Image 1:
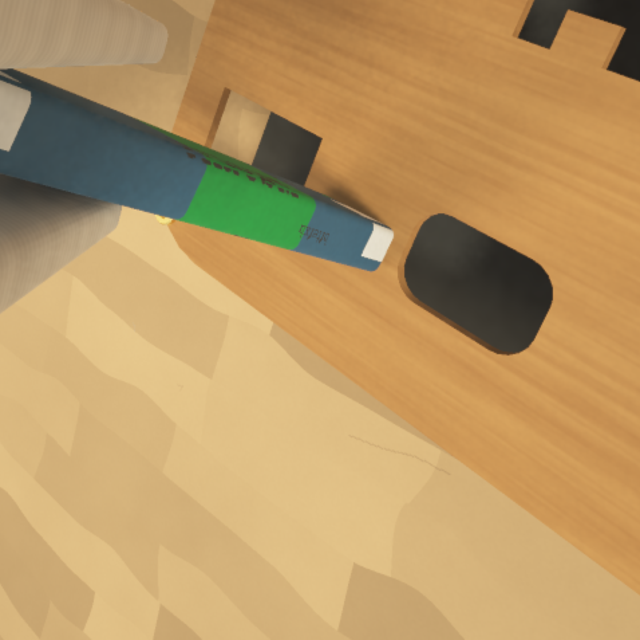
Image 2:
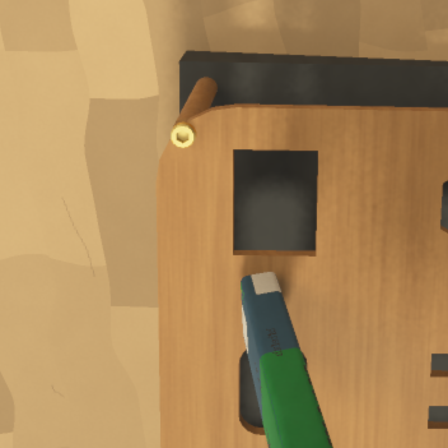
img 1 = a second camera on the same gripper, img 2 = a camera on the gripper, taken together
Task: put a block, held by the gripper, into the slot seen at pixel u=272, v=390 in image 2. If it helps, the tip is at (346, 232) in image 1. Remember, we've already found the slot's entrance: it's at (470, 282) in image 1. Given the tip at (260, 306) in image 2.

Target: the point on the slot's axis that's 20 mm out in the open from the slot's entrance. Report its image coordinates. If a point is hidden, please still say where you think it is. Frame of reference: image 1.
(400, 301)
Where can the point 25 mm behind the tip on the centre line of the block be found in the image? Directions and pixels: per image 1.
(259, 202)
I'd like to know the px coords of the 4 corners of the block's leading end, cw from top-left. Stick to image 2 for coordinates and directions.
(240, 276), (276, 270), (279, 335), (243, 341)
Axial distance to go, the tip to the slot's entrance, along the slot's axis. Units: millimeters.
1.0 mm
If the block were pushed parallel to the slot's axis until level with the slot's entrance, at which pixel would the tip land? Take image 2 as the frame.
(260, 303)
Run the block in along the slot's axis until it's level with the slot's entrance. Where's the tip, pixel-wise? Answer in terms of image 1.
(349, 231)
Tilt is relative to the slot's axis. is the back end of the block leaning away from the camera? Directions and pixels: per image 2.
no
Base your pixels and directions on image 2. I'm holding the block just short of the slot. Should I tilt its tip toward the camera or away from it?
Toward the camera.
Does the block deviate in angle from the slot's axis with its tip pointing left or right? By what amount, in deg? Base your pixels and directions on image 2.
13° left
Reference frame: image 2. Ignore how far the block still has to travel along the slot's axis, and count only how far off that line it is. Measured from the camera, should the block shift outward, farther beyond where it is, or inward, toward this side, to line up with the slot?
Outward
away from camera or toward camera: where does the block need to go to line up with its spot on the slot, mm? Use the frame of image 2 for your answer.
away from camera, 19.2 mm
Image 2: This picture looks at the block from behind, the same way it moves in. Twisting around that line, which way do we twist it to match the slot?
Clockwise.
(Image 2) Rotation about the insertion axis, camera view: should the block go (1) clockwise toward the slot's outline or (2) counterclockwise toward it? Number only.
1
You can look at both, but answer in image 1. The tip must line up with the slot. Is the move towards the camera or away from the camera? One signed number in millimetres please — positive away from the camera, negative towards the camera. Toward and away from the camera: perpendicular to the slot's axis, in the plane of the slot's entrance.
-16.9
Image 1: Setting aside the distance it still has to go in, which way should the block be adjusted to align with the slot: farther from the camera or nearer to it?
Nearer
